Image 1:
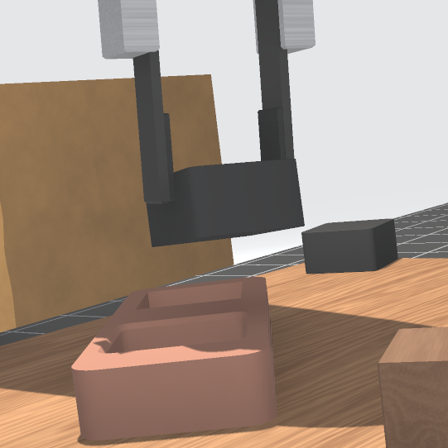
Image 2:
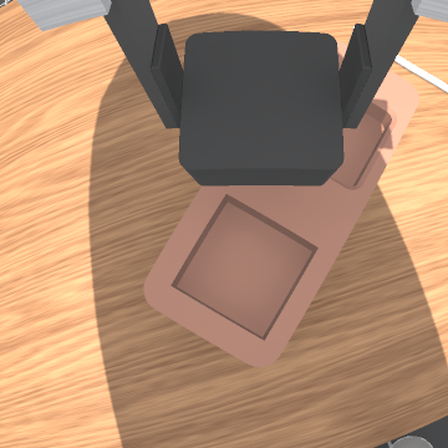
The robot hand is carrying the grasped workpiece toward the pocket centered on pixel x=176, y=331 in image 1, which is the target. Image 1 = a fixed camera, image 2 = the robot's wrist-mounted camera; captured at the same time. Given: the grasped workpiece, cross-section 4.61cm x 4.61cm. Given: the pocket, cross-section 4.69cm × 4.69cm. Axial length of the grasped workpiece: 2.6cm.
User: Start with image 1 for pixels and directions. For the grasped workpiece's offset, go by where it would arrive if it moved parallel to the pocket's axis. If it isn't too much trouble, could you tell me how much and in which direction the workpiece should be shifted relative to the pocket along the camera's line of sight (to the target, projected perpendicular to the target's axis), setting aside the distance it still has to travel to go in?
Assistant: 30 mm toward the camera
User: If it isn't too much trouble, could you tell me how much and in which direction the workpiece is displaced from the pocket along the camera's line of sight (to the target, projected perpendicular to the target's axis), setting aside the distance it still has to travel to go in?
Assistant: 30 mm away from the camera
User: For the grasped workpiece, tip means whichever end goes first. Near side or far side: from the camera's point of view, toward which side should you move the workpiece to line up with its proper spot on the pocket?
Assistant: Near side
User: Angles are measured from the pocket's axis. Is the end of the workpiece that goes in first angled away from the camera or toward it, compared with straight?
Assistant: toward
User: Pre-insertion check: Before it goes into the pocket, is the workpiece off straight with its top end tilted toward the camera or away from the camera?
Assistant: Its top end is tilted 8° away from the camera.
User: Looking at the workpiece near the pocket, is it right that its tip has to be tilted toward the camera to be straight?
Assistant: No
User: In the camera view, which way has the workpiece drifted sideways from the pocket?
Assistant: To the right
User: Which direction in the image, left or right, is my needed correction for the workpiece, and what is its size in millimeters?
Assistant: Left, 23 mm
